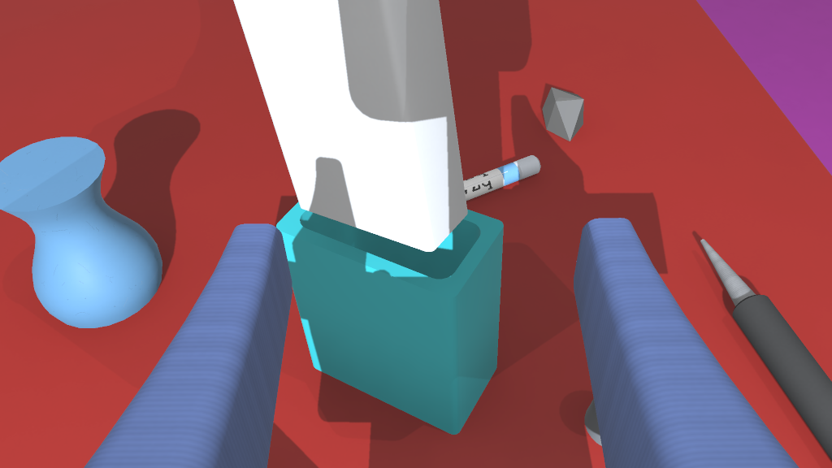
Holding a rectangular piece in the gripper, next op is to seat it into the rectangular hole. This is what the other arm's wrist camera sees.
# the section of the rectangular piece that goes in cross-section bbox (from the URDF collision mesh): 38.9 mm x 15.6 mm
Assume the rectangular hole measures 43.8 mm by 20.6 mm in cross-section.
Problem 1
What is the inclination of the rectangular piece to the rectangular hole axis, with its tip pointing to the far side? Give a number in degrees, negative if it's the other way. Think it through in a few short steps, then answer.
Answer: If it were straight, the rectangular piece would be seen about 47° from end-on
It's seen about 53° from end-on
Its back end leans 53 - 47 = 6° to the far side, so its tip points to the near side
Answer: -6

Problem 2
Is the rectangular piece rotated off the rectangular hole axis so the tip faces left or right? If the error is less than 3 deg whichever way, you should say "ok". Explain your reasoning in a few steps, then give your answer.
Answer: Tip at [381, 209]
30 mm back along its center line: [354, 94]
If it were straight, that would be at [368, 100]
The difference has a component of 13.2 px left
At about 4.94 px/mm, that's 13.2 / 4.94 = 2.7 mm
Its back end leans asin(2.7 / 30) = 5° that way, so its tip points right
Answer: right

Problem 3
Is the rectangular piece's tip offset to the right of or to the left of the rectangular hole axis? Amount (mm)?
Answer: left, 1.4 mm

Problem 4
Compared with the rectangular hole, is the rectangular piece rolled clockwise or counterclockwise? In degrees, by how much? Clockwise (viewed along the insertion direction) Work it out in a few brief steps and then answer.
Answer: Across its tip, its midline runs from [360, 229] to [400, 190]
Matched to the rectangular hole, that would run from [362, 229] to [398, 189]
So it's rolled about 4° clockwise
Answer: clockwise, 4 deg

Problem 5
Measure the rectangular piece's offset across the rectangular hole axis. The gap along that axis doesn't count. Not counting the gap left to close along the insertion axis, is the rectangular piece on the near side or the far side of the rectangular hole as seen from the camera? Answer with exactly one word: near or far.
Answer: near

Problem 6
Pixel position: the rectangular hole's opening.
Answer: [388, 225]

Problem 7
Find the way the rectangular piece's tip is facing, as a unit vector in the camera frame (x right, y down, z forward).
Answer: [0.15, 0.76, 0.63]

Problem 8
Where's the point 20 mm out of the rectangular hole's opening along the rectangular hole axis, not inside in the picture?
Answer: [381, 163]

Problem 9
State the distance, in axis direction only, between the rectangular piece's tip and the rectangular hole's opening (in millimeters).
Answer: 12.0 mm

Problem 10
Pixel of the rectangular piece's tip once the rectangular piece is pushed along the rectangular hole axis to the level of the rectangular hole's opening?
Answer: [385, 245]
